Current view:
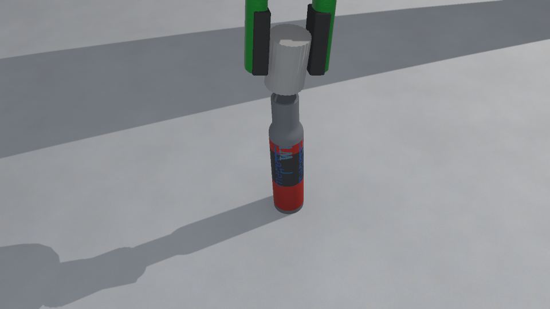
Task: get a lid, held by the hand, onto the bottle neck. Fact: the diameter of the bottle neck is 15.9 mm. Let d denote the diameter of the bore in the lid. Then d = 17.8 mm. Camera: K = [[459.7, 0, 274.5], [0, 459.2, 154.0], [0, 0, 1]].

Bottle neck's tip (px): (284, 96)
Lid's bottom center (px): (284, 83)
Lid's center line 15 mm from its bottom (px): (287, 59)
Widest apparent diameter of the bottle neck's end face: 28 px
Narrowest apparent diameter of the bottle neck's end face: 18 px
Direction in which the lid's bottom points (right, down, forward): [-0.09, 0.70, 0.71]
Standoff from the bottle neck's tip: 0.0095 m
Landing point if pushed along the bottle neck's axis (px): (284, 96)
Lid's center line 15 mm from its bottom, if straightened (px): (283, 60)
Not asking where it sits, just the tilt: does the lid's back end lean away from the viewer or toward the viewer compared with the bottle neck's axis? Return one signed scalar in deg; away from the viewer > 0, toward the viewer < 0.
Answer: +1
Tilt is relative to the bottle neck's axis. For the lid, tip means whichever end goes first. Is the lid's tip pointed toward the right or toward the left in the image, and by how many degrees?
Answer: Toward the left, 7°
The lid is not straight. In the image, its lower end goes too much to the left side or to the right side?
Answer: left
